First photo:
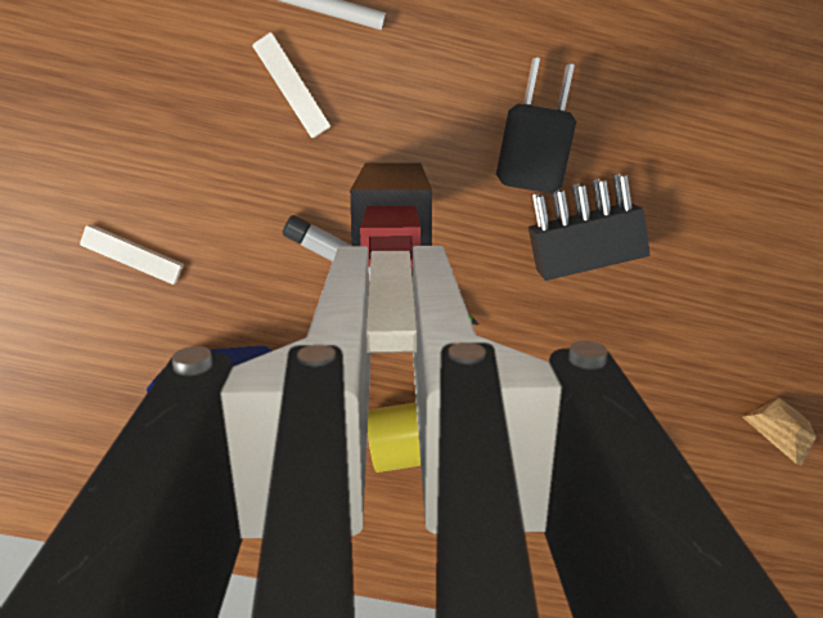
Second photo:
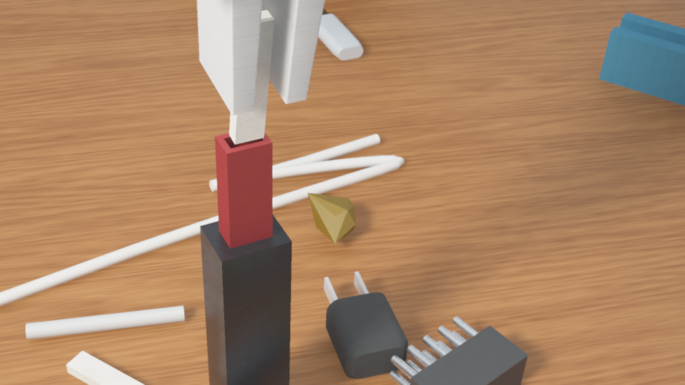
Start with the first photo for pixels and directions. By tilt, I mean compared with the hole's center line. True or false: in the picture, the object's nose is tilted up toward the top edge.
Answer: True
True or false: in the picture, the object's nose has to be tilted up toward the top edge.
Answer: False
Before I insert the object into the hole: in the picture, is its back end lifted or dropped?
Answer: Dropped
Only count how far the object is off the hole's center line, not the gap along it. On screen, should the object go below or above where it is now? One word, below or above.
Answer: above
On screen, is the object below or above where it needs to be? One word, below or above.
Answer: below
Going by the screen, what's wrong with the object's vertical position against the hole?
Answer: It's low
